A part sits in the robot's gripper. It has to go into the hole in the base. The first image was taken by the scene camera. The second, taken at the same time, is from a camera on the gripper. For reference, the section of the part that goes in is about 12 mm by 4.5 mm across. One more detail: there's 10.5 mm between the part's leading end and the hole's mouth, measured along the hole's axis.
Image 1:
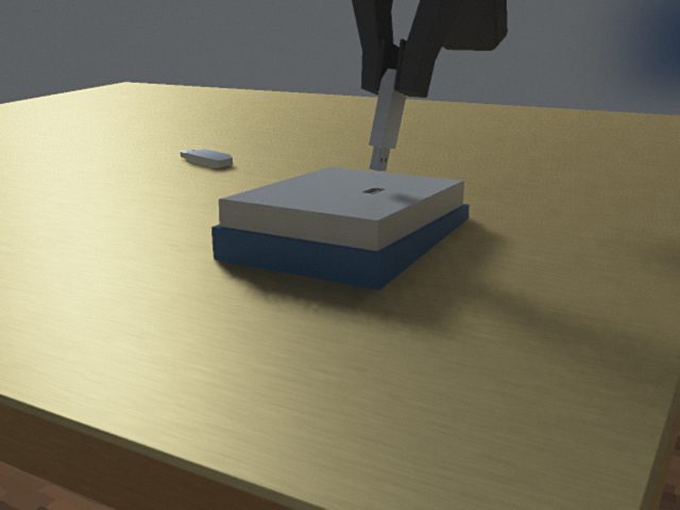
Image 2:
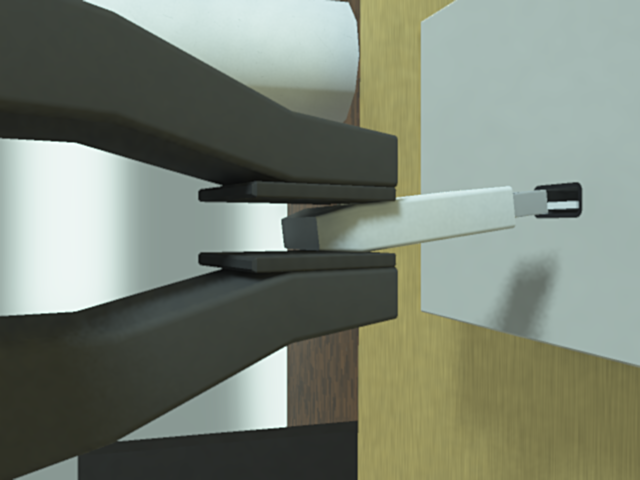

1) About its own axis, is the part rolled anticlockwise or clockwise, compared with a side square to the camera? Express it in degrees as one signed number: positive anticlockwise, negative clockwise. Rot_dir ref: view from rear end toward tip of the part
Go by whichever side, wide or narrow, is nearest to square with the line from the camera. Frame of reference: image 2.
-4
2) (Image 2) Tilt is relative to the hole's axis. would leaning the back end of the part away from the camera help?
yes
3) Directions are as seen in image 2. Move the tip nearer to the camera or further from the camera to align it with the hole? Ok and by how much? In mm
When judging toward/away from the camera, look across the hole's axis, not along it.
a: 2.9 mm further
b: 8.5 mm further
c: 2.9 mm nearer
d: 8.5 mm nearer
a
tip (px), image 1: x=377, y=170
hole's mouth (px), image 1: x=373, y=190
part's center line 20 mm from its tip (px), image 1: x=385, y=131
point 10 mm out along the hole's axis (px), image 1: x=374, y=171
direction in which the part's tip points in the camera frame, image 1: [-0.19, 0.96, 0.21]
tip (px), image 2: x=524, y=202
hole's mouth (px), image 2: x=556, y=201
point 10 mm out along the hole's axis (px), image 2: x=517, y=200
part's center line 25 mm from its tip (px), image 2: x=426, y=216
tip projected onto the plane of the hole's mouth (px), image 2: x=566, y=203
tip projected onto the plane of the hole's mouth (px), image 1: x=377, y=189
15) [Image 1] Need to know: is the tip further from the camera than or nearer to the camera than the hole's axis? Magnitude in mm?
2.3 mm further
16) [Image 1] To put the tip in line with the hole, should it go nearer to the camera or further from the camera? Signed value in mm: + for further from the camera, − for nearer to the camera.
-2.3
